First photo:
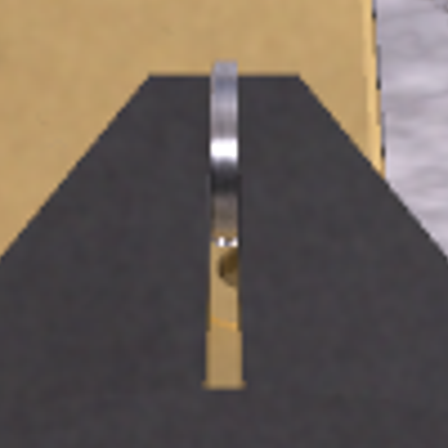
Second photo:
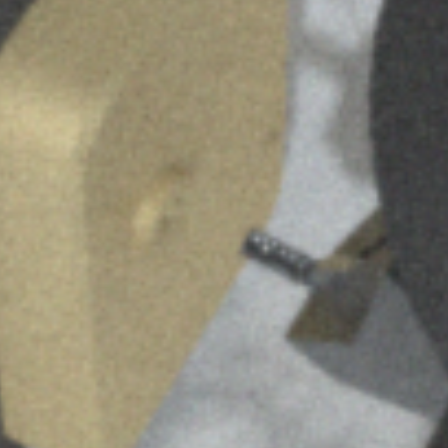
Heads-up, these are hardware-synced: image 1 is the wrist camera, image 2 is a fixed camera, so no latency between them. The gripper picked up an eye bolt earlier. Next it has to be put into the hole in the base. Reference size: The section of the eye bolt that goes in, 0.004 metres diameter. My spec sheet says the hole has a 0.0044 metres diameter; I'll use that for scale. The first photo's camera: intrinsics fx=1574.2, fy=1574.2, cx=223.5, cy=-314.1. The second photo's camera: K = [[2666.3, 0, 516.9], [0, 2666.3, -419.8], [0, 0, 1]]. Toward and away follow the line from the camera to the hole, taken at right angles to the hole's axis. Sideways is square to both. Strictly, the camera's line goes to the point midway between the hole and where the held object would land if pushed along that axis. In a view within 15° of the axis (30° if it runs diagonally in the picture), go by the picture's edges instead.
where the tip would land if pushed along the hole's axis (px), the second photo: (177, 208)
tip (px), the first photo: (223, 228)
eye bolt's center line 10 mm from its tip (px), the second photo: (319, 278)

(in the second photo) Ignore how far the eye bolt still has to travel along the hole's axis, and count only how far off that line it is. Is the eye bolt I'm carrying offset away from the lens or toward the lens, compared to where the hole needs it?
It's offset away from the lens.
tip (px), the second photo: (245, 240)
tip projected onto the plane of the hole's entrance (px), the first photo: (223, 260)
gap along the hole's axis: 9.4 mm
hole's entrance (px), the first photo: (238, 266)
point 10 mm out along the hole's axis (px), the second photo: (244, 249)
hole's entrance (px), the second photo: (170, 215)
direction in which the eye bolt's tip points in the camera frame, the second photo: [-0.89, -0.41, 0.18]

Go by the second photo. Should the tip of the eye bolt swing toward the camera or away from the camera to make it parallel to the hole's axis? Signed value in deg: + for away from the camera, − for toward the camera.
4

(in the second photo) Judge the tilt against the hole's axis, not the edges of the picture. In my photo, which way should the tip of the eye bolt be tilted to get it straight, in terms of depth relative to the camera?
Away from the camera
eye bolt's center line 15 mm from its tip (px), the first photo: (223, 156)
